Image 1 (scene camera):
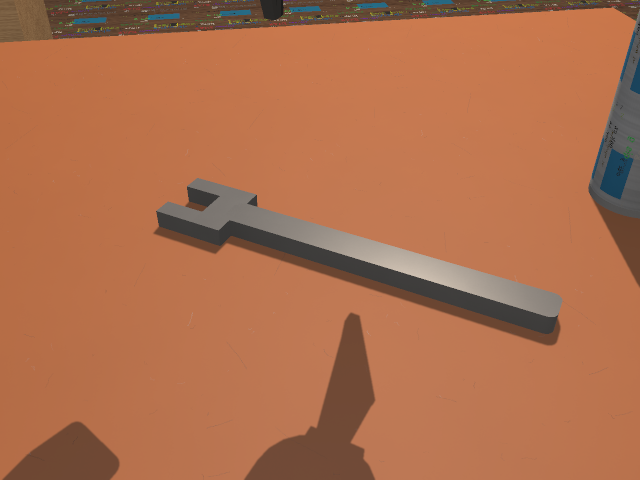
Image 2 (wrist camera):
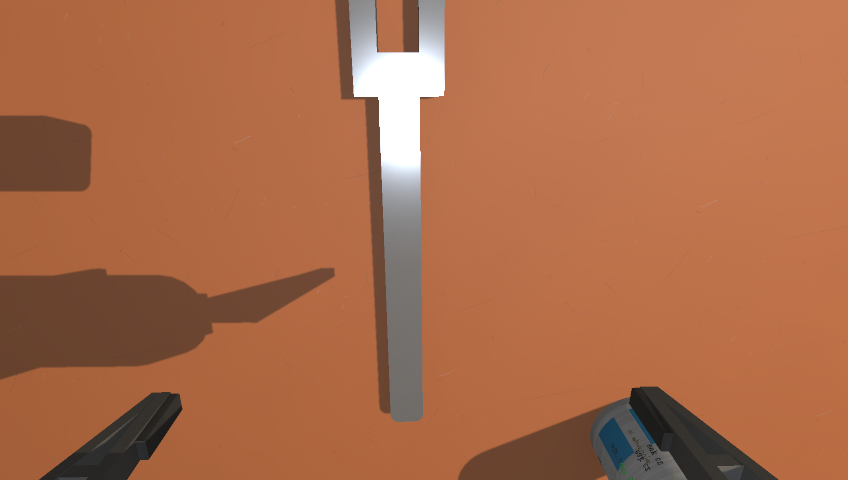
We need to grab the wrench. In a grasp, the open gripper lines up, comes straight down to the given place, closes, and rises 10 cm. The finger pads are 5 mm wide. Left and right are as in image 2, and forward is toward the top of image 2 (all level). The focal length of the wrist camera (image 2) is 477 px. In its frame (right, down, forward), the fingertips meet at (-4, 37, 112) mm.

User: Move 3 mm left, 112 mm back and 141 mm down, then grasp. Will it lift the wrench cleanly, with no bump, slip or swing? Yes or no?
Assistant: No
